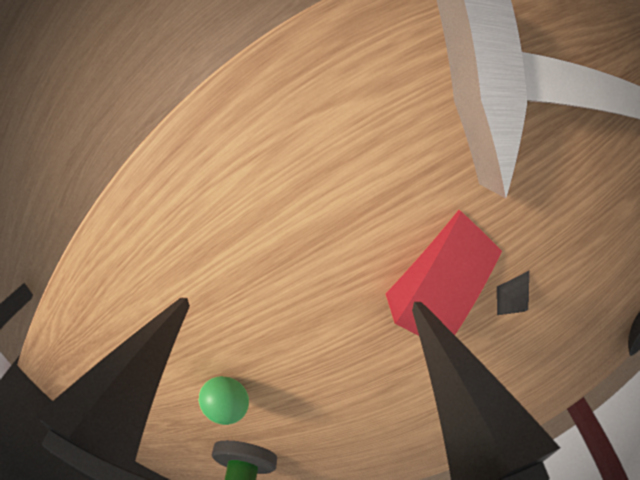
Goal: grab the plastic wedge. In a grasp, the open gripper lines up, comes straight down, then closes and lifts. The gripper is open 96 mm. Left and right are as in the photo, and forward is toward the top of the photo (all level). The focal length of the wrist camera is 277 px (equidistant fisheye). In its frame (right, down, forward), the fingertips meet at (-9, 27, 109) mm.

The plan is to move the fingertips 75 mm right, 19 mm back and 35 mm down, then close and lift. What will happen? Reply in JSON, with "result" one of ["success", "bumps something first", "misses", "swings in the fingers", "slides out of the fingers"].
{"result": "slides out of the fingers"}

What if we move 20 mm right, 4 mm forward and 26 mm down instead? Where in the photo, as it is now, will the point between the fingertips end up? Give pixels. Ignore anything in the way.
(343, 265)

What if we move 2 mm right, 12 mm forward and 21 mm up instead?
(296, 320)

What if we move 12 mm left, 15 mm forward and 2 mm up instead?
(263, 279)

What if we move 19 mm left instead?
(252, 305)
